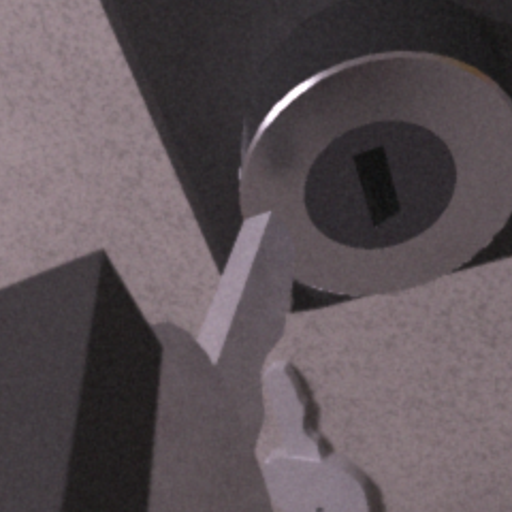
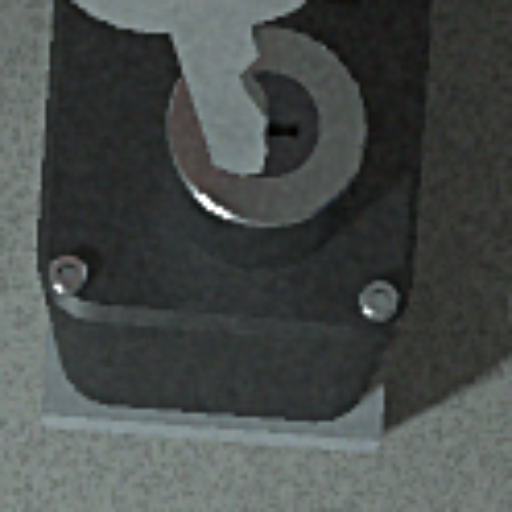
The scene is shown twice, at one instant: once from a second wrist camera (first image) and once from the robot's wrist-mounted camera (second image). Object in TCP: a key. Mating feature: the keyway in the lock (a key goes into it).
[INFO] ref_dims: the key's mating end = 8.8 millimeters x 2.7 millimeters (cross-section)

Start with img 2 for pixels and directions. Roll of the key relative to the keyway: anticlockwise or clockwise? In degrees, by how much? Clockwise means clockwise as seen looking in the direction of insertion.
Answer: 3 deg anticlockwise
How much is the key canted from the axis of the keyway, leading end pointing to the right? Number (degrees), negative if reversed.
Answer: +11
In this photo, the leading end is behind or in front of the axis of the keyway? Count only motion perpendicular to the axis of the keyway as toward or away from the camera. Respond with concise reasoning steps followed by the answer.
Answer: Img 2: leading end at (250, 163), keyway at (267, 124)
Img 1: leading end at (277, 241), keyway at (378, 188)
Let g be the gap along the axis, d the offset away from img 2's camera, and s the offset to the right in img 2
s ≈ -1.6 mm
In img 2 it looks -4.6 mm out along the axis: 0.53 g + 0.85 d + 0.01 s = -4.6
In img 1 it looks -9.9 mm across the axis (right is positive): 1.0 d + 0.09 s = -9.9
Solving: g = 7.0 mm, d = -9.8 mm
Answer: In front
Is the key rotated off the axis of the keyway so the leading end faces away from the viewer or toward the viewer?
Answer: Away
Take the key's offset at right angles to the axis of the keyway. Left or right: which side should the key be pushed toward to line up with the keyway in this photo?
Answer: right
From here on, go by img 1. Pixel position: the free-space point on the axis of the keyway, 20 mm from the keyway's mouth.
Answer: (390, 314)
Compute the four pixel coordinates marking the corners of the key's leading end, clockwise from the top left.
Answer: (260, 234), (286, 225), (295, 249), (269, 257)
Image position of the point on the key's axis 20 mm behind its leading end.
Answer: (243, 346)
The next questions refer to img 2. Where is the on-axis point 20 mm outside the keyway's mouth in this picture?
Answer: (281, 21)
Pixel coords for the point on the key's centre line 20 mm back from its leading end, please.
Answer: (227, 75)
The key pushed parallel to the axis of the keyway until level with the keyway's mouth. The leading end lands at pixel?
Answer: (247, 193)
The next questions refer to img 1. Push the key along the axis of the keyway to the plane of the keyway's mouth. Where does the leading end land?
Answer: (278, 201)
